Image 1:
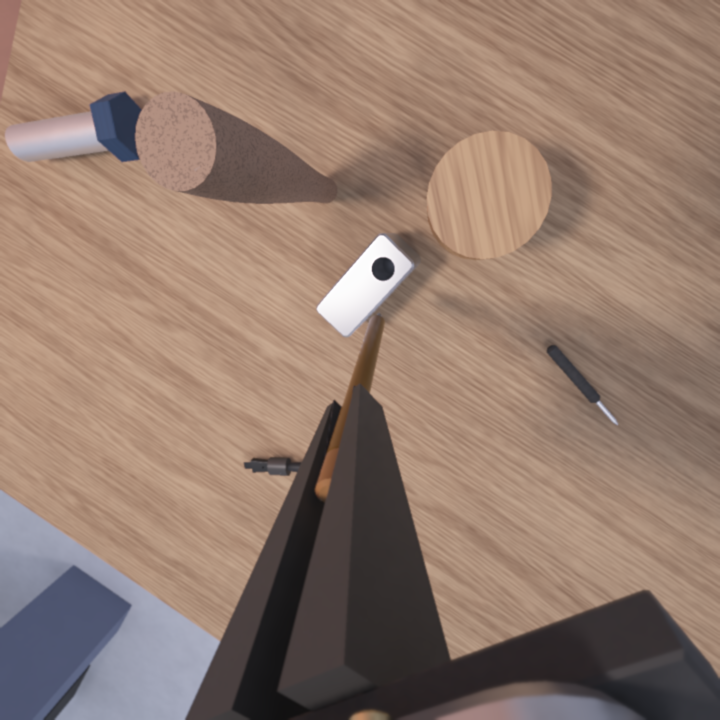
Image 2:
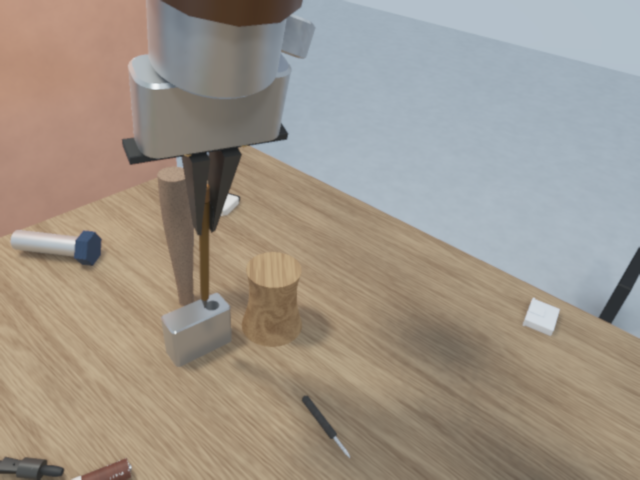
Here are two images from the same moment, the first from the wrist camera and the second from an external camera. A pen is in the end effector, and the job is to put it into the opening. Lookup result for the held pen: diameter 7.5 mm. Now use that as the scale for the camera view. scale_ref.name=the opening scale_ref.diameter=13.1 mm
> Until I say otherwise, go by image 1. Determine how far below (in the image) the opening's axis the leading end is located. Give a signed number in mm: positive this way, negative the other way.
20.7
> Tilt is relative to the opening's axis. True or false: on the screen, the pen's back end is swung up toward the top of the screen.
False
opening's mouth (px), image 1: [382, 269]
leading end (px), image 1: [379, 313]
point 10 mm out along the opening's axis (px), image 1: [379, 270]
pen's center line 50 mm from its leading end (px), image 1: [369, 350]
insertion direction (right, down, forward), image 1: [0.22, -0.28, 0.93]
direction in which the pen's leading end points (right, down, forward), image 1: [0.12, -0.40, 0.91]
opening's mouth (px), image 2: [212, 305]
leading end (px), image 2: [204, 308]
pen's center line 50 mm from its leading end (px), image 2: [204, 268]
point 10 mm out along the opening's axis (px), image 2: [211, 297]
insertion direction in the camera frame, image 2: [-0.08, 0.80, 0.59]
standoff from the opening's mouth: 16.6 mm
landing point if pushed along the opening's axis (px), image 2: [205, 321]
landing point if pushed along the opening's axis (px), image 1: [384, 307]
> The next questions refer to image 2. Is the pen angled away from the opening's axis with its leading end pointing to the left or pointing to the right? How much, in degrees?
left, 2°
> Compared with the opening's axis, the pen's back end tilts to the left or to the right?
right
